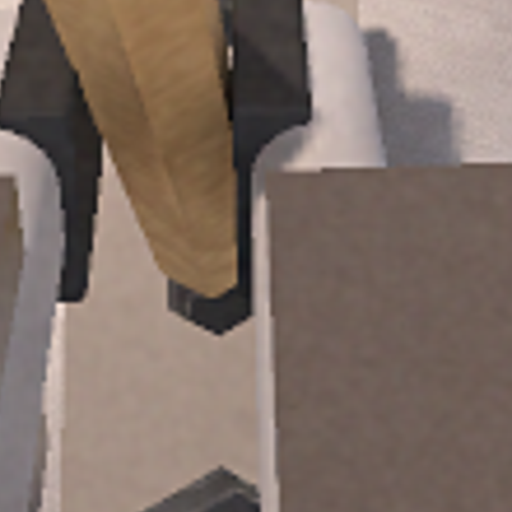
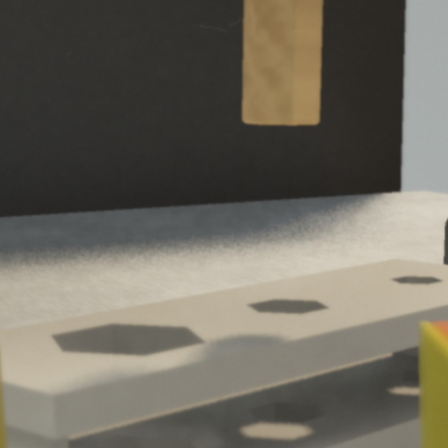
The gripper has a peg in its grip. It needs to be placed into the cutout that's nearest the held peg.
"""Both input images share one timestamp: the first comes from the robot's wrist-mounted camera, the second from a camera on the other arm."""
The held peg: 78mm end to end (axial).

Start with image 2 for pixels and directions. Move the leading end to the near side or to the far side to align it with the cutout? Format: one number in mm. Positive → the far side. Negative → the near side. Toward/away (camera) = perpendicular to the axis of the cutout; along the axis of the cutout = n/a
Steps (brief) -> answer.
Image 2: leading end at (280, 123), cutout at (287, 306)
Image 1: leading end at (211, 243), cutout at (218, 280)
Let g be the gap along the axis, d the offset away from image 2's camera, and s the offset to the right in image 2
s ≈ -1.4 mm
In image 2 it looks 32.0 mm out along the axis: 0.98 g + 0.18 d = 32.0
In image 1 it looks 4.4 mm out along the axis: 0.28 g + 0.88 d + 0.39 s = 4.4
Solving: g = 33.6 mm, d = -5.1 mm
=> 5.1
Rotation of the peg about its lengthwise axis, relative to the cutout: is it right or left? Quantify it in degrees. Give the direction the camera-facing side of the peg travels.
1 degree right
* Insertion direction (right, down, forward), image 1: [0.06, 0.48, 0.87]
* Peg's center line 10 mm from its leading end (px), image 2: (281, 64)
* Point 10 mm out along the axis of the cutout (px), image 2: (288, 252)
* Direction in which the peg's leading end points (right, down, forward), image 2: [-0.01, 0.97, 0.24]
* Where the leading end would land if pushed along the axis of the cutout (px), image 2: (280, 311)
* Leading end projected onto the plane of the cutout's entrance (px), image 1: (235, 313)
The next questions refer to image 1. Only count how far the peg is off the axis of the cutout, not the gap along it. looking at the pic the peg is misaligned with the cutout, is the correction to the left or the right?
to the left
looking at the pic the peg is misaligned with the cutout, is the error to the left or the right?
to the right
